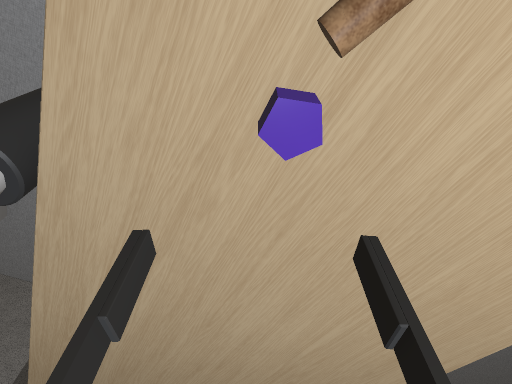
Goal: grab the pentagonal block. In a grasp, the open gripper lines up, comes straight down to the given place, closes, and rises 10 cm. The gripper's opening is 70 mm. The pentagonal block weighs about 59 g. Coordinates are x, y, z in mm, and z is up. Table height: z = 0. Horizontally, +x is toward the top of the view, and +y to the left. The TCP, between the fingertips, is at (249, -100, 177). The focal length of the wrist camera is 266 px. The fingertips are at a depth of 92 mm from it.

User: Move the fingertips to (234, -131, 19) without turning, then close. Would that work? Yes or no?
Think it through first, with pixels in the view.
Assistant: Open fingertips: (253, 120) and (334, 122)
Their height above the table: 19 mm
Way in: clear.
The fingers overlap it by 13 mm from their tips.
Width at the pads: 52 mm
Once gripped, the pads press on it about 20° from head-on.
Weight: about 59 g
Center of mass: (291, 122), 2 mm horizontally from the middle of where it's gripped
The pads can hold that.
Answer: Yes

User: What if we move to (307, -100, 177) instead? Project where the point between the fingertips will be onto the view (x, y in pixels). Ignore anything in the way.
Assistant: (254, 59)

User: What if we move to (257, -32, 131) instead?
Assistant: (111, 158)
